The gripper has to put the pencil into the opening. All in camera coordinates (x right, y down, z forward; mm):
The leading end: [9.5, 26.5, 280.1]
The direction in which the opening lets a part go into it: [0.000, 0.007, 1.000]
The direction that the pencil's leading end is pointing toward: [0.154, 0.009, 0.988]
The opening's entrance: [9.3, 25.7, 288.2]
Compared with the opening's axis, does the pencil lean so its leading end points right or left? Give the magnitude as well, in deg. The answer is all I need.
9° right
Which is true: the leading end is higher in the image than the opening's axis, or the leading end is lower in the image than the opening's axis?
lower
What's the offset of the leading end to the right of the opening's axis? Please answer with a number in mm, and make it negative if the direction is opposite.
0.2
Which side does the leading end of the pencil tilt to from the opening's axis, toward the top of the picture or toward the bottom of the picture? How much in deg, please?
0°
